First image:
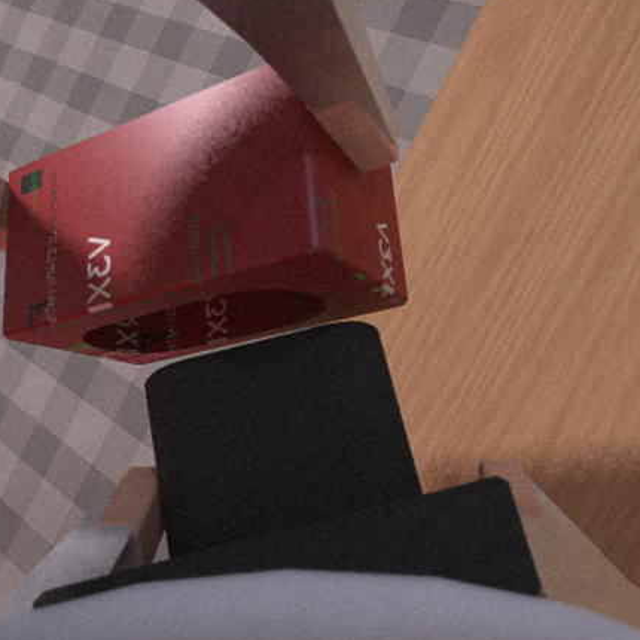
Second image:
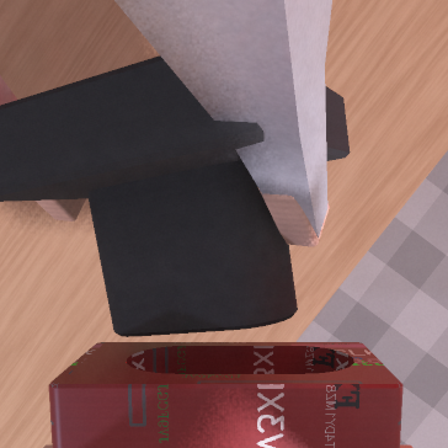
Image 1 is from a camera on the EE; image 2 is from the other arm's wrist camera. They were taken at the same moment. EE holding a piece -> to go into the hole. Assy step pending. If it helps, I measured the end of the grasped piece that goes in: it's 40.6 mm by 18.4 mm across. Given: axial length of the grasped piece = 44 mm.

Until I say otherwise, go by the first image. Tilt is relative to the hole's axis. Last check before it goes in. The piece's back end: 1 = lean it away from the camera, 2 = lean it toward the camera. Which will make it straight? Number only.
1
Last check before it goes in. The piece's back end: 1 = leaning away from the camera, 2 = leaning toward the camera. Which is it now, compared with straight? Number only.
2
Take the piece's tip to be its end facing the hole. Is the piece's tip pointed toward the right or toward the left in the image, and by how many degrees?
Toward the left, 7°
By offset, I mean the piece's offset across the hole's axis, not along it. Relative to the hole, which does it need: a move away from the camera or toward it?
toward
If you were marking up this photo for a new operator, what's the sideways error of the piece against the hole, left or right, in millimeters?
Right, 9.9 mm
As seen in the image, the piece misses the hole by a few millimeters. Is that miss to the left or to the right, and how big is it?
To the right, 9.9 mm
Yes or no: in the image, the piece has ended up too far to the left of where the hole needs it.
No
